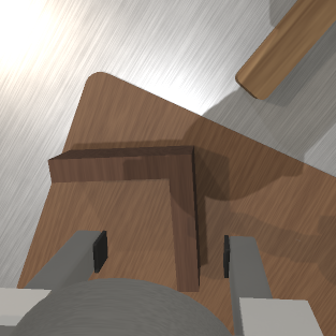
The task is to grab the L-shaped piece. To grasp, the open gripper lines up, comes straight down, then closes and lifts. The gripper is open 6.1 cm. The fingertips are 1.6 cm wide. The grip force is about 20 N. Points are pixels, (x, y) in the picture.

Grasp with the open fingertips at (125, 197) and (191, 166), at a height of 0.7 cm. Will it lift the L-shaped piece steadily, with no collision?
No.
